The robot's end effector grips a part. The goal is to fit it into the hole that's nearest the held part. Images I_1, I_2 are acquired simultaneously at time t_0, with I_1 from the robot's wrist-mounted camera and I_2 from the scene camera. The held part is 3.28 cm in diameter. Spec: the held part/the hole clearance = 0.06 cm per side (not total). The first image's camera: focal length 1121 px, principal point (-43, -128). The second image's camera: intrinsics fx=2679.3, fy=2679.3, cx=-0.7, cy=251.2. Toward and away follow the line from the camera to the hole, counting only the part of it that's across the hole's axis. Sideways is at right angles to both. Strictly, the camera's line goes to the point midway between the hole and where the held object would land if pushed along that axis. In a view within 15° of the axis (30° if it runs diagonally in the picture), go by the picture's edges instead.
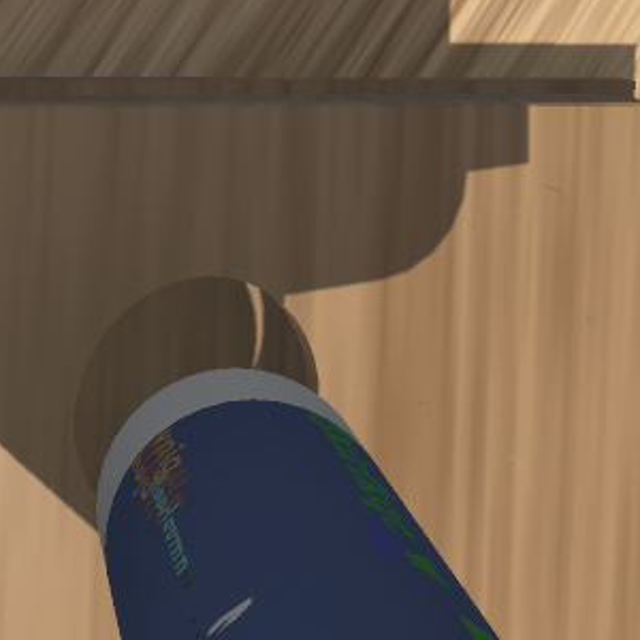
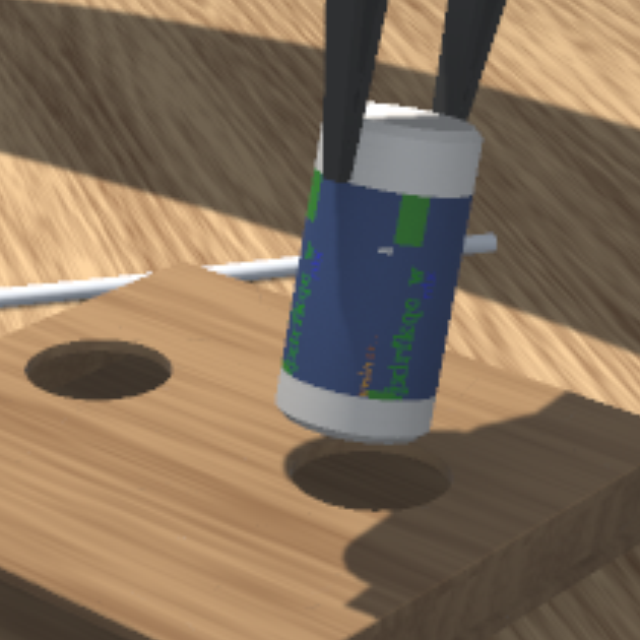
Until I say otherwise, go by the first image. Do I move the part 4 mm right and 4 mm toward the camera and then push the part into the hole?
No. Swing the part's rear end 10 degrees right and 9 degrees away from the camera, pivoting on its leading end. Then make that move, and guide it straight in.
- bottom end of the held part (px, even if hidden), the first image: (231, 498)
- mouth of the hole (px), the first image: (200, 409)
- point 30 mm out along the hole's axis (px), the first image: (330, 548)
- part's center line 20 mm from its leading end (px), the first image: (279, 608)
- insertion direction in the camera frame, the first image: [-0.23, -0.01, 0.97]
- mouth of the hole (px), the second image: (370, 473)
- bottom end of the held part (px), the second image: (350, 422)
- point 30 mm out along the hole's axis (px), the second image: (375, 343)
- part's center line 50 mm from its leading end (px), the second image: (391, 192)
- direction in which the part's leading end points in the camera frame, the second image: [-0.14, 0.97, 0.21]
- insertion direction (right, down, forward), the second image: [0.02, 0.93, 0.37]
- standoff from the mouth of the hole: 10 mm
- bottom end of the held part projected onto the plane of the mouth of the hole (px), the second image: (349, 464)
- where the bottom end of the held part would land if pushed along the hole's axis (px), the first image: (195, 455)

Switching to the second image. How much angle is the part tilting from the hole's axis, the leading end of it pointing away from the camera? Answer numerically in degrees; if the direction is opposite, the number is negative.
-11

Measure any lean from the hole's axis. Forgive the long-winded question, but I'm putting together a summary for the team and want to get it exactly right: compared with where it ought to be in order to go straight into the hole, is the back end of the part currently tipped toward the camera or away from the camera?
Away
